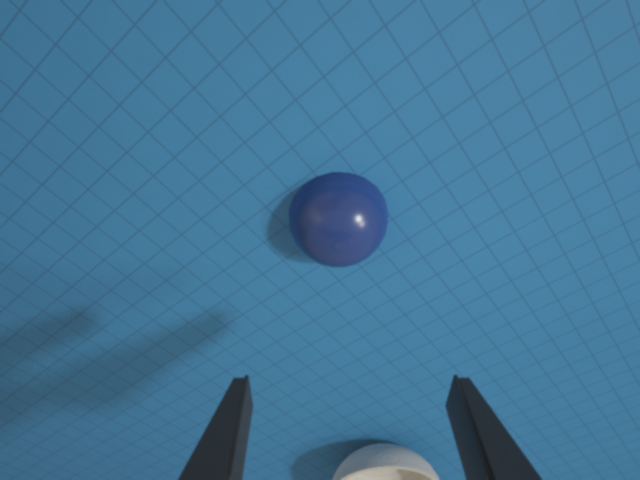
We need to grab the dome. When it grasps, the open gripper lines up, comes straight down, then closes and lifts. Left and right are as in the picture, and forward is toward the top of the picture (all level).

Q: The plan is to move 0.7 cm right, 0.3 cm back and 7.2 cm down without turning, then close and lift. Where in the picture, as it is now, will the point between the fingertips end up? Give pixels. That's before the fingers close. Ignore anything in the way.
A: [355, 266]

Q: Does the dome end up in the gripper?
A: No.
